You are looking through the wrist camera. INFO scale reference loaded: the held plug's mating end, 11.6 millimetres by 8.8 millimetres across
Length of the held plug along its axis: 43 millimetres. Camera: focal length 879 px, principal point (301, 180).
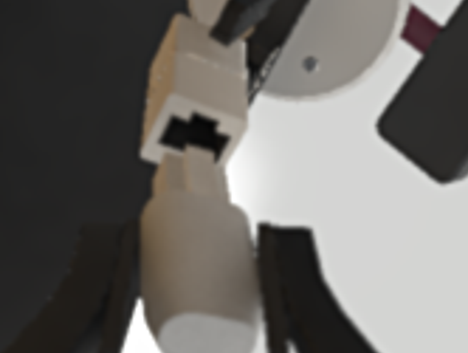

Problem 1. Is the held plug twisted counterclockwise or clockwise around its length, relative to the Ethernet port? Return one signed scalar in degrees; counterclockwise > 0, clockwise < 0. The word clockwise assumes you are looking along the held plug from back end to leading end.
4

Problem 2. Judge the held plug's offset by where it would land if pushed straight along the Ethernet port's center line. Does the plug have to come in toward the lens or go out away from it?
in

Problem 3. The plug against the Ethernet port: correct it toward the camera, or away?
toward the camera

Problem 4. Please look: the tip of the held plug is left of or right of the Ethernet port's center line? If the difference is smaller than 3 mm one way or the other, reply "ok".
ok

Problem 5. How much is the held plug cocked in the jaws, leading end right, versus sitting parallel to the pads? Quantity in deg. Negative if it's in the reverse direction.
-5

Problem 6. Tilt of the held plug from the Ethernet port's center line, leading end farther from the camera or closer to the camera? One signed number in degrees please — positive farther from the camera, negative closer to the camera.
2

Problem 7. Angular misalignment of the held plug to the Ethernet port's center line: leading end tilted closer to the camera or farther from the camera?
farther
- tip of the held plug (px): (189, 172)
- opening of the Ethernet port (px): (194, 139)
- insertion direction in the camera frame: [-0.08, -0.60, 0.80]
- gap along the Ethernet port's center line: 8 mm
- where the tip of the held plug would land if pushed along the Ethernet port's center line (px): (190, 148)
